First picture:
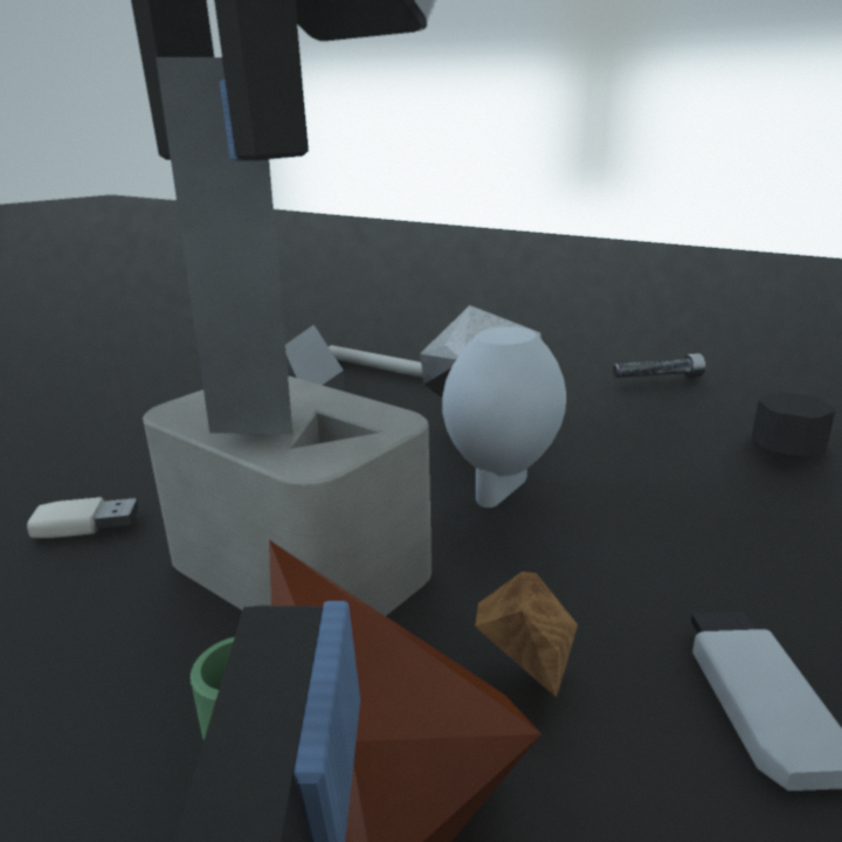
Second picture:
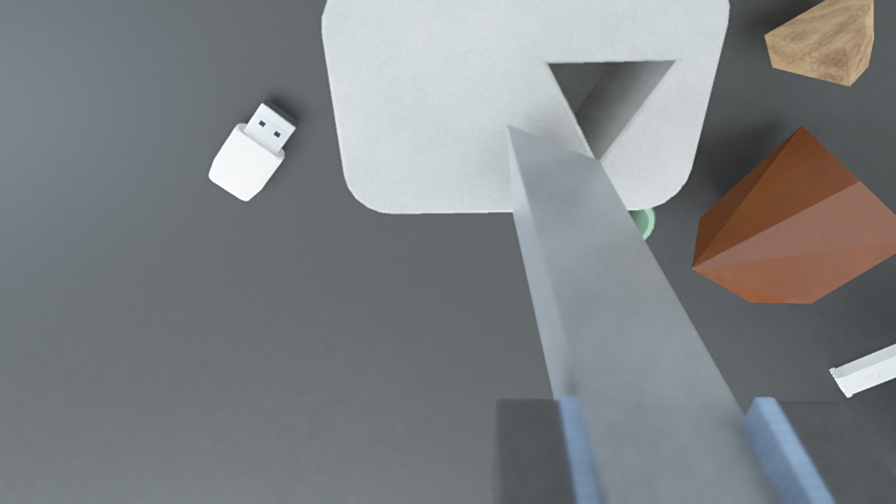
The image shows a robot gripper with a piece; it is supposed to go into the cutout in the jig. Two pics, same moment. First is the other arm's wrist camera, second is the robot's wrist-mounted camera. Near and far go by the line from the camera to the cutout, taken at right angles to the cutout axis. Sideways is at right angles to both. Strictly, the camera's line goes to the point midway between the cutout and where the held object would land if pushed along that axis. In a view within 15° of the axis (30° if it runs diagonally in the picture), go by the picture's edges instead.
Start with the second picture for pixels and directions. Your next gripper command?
Twist the piece 24.0° anticlockwise, as seen from its rear end. Shift the piece 18 mm to the right and 6 mm nearer to the camera. Then slide it straight in.
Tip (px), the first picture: [257, 423]
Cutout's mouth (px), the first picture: [329, 429]
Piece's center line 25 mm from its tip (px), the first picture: [248, 336]
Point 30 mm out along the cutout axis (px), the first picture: [320, 325]
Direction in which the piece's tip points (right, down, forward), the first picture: [0.00, 0.91, 0.42]
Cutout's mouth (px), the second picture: [607, 99]
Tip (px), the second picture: [539, 168]
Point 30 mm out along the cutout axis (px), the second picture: [647, 161]
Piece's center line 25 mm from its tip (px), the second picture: [560, 229]
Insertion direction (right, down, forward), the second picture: [0.02, -0.57, 0.82]
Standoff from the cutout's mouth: 3 mm
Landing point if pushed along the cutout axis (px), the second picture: [537, 161]
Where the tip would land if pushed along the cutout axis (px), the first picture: [259, 434]
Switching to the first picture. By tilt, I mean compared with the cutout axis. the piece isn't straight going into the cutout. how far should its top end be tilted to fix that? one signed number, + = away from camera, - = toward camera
+1.9°
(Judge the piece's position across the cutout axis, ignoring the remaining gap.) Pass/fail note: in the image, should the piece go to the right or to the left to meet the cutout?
To the right
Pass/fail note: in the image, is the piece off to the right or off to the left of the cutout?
Off to the left
